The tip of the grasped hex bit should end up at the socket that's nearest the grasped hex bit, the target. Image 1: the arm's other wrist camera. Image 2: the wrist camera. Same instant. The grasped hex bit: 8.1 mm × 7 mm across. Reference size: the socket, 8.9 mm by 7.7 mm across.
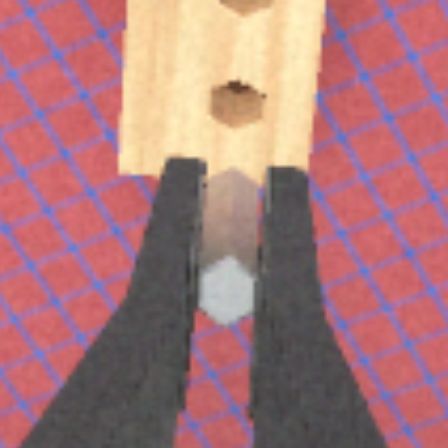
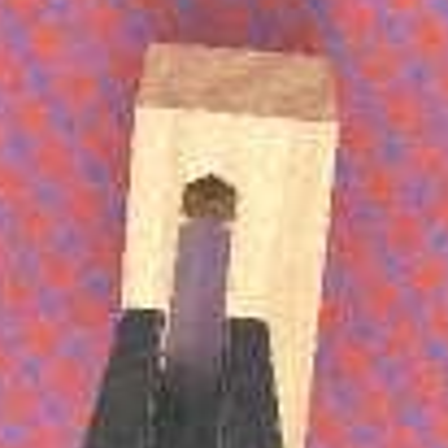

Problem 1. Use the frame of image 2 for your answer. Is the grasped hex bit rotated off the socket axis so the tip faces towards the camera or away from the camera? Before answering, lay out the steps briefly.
Tip at (204, 235)
30 mm back along its center line: (185, 433)
If it were straight, that would be at (195, 357)
The difference has a component of 86.8 px away from the camera
At about 7.85 px/mm, that's 86.8 / 7.85 = 11.1 mm
Its back end leans asin(11.1 / 30) = 22° that way, so its tip points towards the camera
So: Towards
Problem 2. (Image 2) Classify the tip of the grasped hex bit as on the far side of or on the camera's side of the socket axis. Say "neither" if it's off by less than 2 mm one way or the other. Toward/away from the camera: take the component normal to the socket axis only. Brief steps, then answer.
Image 2: tip at (204, 235), socket at (209, 202)
Image 1: tip at (231, 194), socket at (236, 106)
Let g be the gap along the axis, d the offset away from image 2's camera, and s the offset to the right in image 2
s ≈ -0.3 mm
In image 2 it looks 4.2 mm out along the axis: 0.43 g + 0.9 d = 4.2
In image 1 it looks 11.7 mm out along the axis: 0.57 g - 0.82 d + 0.01 s = 11.7
Solving: g = 16.1 mm, d = -3.0 mm
So: Camera's side
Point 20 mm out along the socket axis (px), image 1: (228, 193)
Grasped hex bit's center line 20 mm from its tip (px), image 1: (229, 241)
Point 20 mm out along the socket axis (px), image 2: (204, 270)
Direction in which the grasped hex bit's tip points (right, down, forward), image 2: [0.09, -0.57, 0.82]
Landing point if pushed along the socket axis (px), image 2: (209, 182)
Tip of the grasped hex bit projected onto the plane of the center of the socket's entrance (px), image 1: (236, 123)
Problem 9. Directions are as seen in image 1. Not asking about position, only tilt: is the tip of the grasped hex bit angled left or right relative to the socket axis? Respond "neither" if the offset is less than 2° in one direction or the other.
neither
